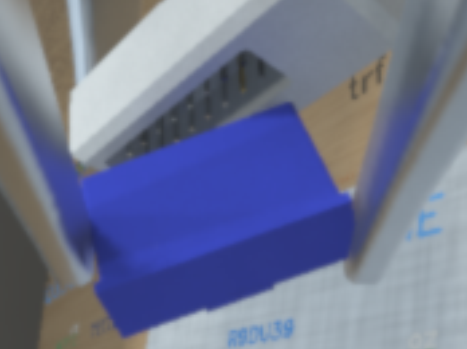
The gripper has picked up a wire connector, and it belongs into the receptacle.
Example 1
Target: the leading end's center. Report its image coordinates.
(193, 165)

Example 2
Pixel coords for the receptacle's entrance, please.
(191, 125)

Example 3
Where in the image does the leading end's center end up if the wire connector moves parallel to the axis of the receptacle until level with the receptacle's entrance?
(191, 125)

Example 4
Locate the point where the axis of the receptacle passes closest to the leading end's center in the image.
(193, 165)

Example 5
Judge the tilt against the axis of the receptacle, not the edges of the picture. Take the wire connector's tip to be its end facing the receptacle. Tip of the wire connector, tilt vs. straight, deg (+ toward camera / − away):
-18°

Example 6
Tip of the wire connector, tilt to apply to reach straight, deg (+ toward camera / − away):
18°

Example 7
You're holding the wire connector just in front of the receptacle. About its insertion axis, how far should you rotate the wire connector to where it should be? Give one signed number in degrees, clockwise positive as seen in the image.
-35°

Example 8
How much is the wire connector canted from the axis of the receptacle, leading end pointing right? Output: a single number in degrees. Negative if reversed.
-11

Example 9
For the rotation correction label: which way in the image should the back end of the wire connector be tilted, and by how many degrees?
Left, 11°

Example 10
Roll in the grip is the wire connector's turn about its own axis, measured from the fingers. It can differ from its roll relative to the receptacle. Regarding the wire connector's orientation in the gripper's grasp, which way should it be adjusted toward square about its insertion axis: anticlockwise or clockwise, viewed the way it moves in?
Clockwise

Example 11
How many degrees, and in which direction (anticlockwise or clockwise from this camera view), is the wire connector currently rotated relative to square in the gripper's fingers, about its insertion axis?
14°, anticlockwise
